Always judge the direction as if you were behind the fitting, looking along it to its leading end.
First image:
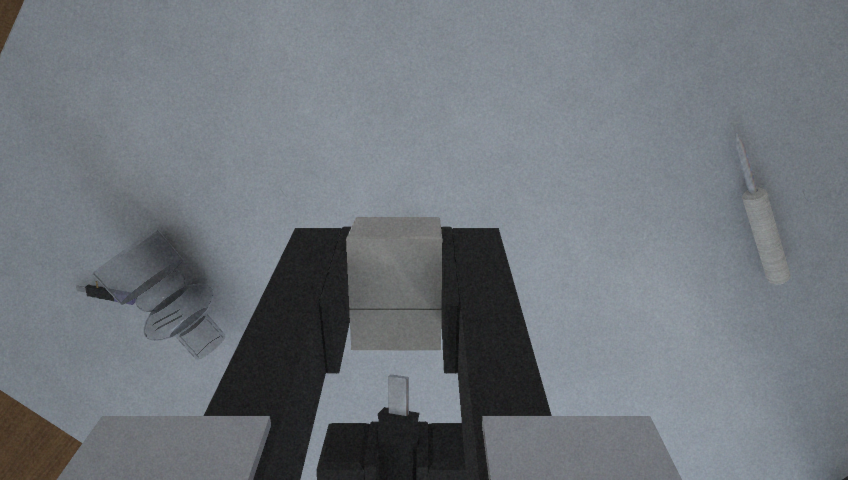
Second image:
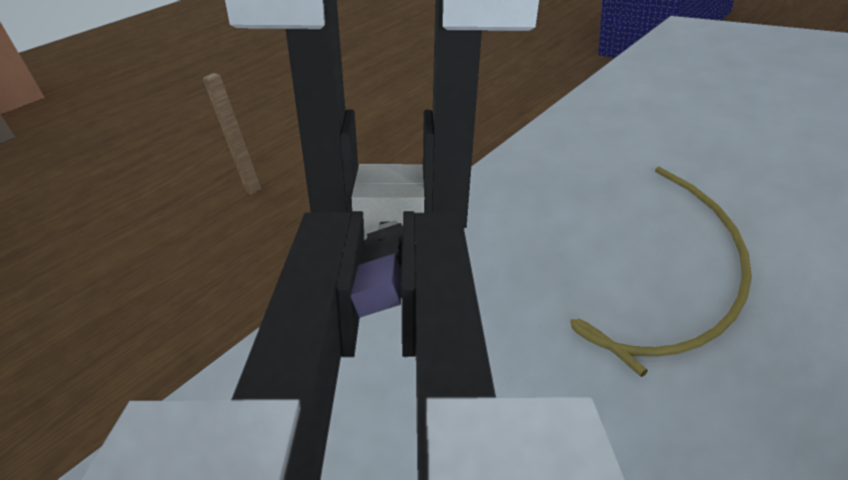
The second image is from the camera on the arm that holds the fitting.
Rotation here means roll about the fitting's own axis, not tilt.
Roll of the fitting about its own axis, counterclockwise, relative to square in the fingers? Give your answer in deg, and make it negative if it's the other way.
19
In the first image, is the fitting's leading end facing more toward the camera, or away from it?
Toward
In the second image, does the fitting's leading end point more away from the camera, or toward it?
Away
